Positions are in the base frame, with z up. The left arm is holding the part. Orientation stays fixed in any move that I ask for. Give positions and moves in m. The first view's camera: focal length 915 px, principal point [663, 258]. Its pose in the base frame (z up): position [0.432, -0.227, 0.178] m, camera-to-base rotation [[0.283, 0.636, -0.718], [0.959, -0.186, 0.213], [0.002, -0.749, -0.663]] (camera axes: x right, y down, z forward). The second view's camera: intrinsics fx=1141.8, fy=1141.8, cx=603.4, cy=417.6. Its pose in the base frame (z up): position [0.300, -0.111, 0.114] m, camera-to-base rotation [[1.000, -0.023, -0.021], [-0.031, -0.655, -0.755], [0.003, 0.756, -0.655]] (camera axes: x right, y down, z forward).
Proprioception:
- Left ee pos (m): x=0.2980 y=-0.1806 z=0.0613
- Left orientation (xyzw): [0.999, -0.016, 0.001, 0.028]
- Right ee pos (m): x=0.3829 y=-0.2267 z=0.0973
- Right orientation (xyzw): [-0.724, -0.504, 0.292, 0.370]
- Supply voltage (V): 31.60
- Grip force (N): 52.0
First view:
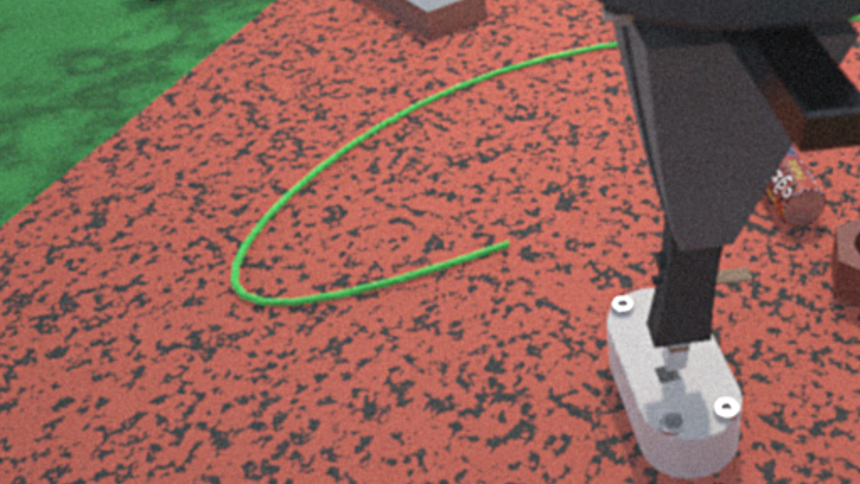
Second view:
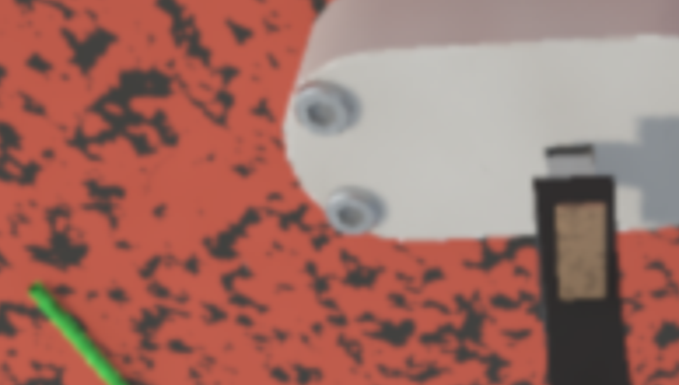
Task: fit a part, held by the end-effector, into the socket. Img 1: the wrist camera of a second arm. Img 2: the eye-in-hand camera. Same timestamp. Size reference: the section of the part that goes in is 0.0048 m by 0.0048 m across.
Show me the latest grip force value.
52.0 N
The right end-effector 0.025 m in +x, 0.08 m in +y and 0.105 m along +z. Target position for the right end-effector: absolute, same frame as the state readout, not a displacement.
x=0.4079 y=-0.1467 z=0.2023
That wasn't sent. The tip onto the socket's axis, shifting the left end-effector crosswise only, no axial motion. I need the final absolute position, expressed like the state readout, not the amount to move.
x=0.2980 y=-0.1820 z=0.0613
